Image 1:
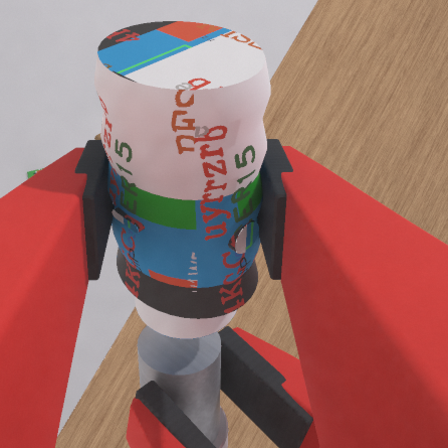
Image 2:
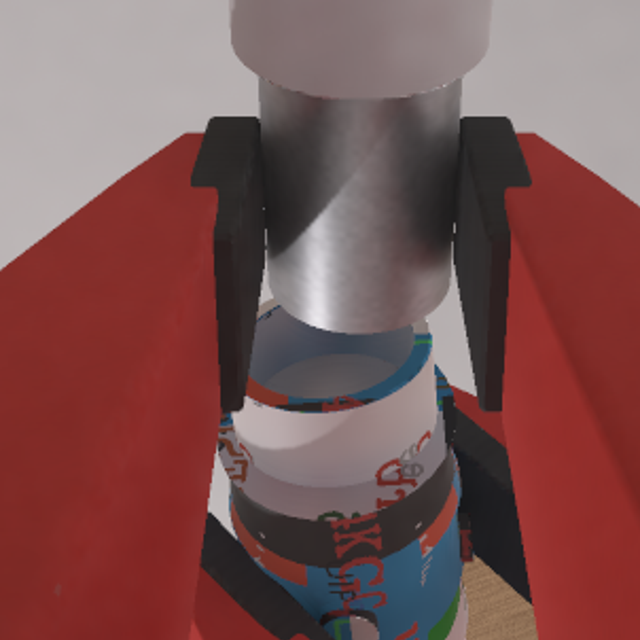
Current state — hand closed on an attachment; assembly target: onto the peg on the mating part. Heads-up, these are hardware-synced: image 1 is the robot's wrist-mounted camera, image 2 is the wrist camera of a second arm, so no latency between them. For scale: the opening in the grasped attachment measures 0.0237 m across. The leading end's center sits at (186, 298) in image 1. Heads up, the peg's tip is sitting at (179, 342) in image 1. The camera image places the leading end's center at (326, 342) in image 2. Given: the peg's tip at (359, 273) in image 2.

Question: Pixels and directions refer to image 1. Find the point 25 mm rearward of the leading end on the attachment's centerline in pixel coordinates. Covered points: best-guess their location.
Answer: (184, 228)
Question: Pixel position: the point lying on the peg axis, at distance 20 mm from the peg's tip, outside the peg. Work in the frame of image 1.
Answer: (177, 286)
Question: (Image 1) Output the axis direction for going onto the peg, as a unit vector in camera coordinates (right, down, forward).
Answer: [0.02, 0.88, 0.48]
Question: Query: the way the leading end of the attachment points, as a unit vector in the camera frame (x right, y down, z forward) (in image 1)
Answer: [0.04, 0.81, 0.58]
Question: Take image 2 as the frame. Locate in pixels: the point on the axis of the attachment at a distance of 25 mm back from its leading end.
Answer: (343, 480)
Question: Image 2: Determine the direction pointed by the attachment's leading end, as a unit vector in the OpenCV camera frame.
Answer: [-0.09, -0.85, -0.52]
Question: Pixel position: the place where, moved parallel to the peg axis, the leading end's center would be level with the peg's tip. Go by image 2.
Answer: (325, 268)
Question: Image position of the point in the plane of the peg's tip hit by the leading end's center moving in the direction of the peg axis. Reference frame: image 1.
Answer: (187, 332)
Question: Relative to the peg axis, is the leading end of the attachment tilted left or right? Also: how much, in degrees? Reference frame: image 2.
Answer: 5° left
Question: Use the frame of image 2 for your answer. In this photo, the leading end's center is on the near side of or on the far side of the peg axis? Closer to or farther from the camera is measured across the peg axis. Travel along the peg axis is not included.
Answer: Far side
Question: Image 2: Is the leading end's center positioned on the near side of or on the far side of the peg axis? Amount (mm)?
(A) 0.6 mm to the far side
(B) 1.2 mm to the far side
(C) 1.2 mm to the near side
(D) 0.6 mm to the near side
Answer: B
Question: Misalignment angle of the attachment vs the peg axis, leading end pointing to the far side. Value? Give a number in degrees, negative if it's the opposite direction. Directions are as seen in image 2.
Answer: 4
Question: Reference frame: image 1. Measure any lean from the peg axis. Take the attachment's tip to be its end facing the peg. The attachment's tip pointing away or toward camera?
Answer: away
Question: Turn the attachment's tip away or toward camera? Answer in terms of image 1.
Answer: toward
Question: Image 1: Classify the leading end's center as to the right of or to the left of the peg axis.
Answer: Right
